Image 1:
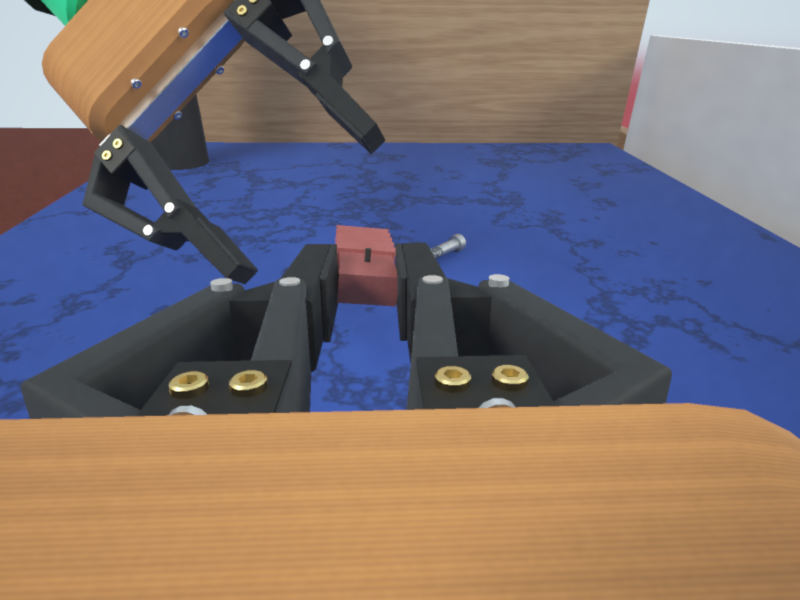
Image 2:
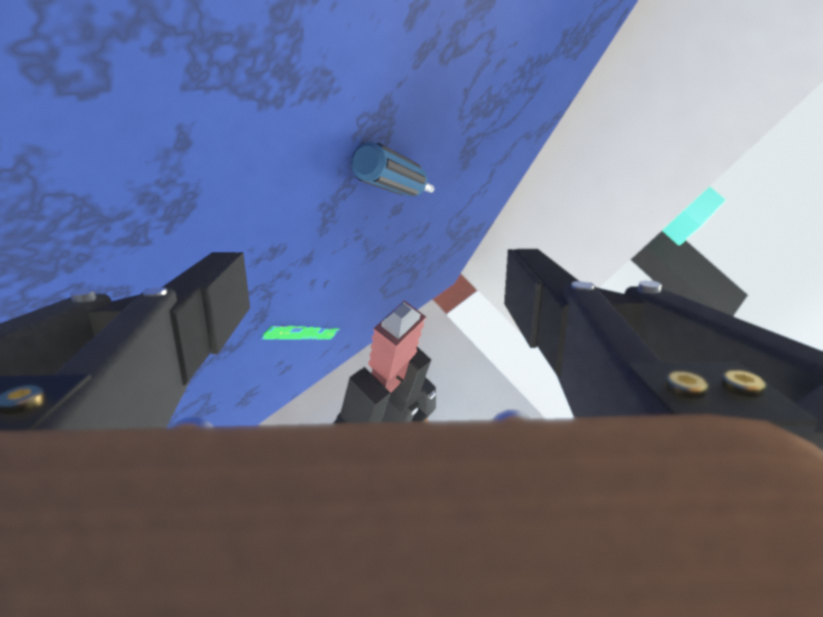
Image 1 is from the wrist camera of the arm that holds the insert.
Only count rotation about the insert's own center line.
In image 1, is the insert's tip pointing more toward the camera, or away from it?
away
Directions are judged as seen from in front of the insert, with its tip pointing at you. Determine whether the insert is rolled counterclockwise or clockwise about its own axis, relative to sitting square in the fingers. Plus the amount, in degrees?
counterclockwise, 6°
